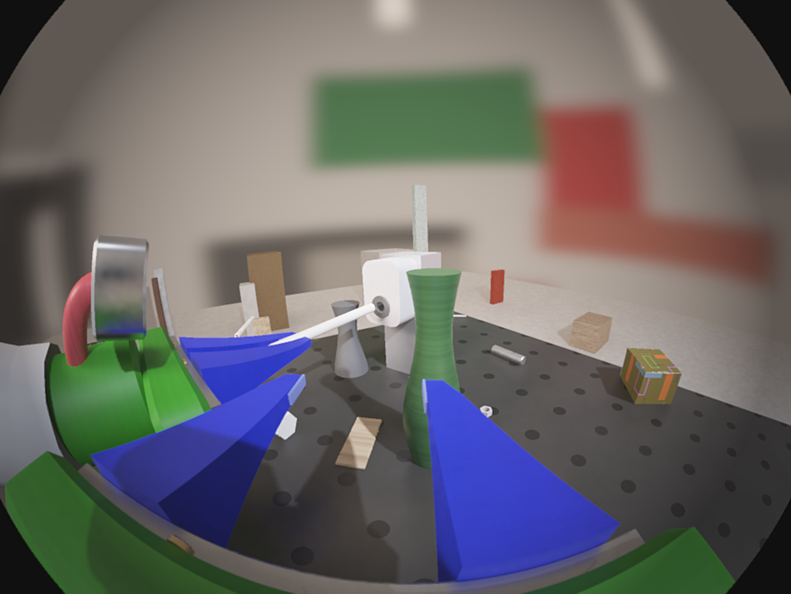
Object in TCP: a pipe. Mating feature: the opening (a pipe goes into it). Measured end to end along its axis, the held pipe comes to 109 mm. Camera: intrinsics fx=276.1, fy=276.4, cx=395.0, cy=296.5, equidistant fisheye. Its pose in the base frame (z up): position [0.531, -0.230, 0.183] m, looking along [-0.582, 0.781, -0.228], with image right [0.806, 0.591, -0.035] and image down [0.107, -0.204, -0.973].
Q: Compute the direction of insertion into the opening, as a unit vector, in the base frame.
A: [0.00, 1.00, 0.00]
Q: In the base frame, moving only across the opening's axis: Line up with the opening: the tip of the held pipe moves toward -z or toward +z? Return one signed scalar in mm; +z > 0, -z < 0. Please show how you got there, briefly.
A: Move toward the bottom of the picture ≈ 2.0 mm, along [0.38, 0.00, -0.92]
Move away from the viewer ≈ -2.1 mm, along [-0.92, 0.00, -0.38]
z: 2.0 × -0.92 + -2.1 × -0.38 = -1.0 mm
So: -1.0
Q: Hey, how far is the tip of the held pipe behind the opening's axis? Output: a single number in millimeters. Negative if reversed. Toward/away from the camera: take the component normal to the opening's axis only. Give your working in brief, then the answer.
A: Tip at (371, 307), opening at (380, 307)
Gap along the axis ≈ 8.9 mm
Pushed straight in, it lands at (377, 305)
Its miss has a component of 1.7 px away from the viewer
Scale that way ≈ 0.78 px/mm
Offset = 1.7 / 0.78 = 2.2 mm
So: 2.2
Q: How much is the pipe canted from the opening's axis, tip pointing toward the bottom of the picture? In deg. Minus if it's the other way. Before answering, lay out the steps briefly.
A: Tip at (371, 307)
50 mm back along its center line: (331, 324)
If it were straight, that would be at (330, 322)
The difference has a component of 2.6 px toward the bottom of the picture
At about 1.26 px/mm, that's 2.6 / 1.26 = 2.1 mm
Its back end leans asin(2.1 / 50) = 2° that way, so its tip points toward the top of the picture
So: -2
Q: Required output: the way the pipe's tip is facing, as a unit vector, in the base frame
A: [-0.01, 1.00, 0.04]
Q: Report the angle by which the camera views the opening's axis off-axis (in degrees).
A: 42
